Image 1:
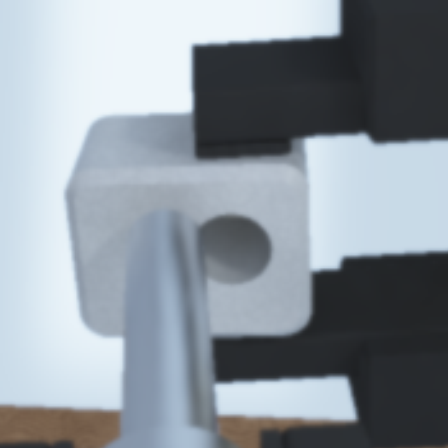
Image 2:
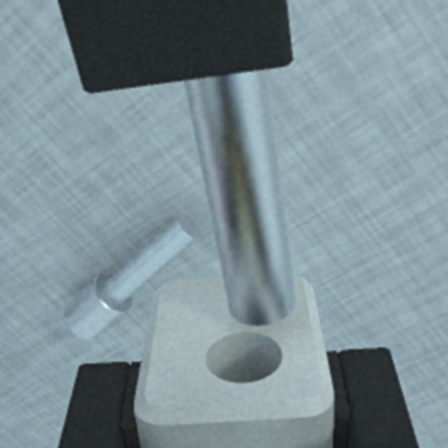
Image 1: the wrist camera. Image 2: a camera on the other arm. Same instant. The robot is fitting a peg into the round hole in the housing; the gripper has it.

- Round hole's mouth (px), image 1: (231, 250)
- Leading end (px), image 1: (165, 242)
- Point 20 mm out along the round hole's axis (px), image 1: (227, 322)
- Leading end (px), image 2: (262, 302)
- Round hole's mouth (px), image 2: (243, 356)
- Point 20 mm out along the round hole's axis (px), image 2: (237, 248)
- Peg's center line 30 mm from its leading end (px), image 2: (236, 145)
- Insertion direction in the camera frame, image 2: [0.05, 0.88, 0.47]
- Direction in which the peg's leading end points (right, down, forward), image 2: [0.14, 0.83, 0.54]
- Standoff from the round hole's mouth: 3 mm
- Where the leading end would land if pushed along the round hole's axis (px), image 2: (263, 318)
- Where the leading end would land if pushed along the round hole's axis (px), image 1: (166, 231)
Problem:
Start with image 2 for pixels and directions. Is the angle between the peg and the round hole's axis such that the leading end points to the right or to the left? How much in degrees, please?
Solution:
Right, 5°
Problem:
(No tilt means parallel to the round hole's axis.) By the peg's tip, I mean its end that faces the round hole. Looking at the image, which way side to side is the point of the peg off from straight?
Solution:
Right
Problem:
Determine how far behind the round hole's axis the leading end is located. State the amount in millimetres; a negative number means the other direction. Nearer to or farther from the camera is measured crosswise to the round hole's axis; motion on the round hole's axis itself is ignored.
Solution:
10
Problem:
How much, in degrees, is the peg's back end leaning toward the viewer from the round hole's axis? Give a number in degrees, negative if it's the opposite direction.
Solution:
5
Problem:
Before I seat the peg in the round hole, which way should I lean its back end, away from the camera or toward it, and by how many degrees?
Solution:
Away from the camera, by 5 degrees.
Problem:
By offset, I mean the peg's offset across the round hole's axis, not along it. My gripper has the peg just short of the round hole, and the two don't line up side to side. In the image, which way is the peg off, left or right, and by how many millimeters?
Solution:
Right, 4 mm
